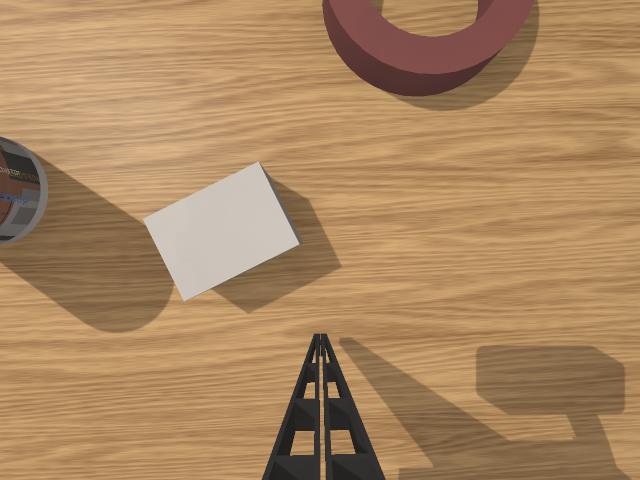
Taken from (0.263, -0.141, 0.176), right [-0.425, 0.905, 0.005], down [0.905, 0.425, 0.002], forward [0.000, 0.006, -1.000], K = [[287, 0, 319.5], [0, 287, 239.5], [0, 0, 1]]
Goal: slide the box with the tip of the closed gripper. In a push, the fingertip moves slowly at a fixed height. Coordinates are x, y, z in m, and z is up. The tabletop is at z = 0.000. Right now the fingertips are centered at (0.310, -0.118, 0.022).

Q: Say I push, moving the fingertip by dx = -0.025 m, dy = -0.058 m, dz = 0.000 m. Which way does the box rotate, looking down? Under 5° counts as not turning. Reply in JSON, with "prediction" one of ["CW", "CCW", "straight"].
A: {"prediction": "straight"}
